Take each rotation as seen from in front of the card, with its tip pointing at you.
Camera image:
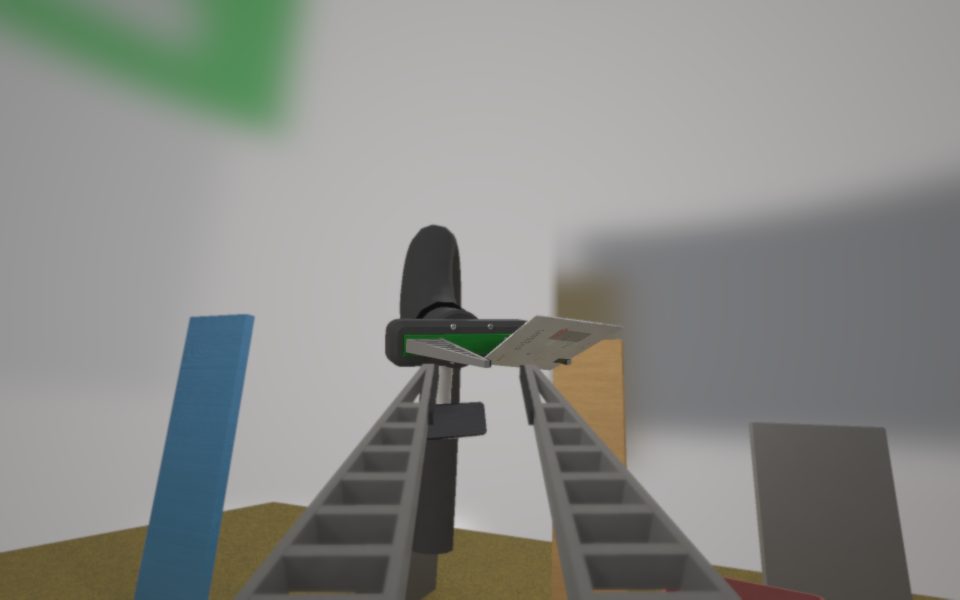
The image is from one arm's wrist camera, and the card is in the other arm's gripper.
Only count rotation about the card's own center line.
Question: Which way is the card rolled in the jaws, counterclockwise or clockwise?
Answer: Clockwise

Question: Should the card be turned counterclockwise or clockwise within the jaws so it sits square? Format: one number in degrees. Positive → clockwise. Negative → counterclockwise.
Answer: -7
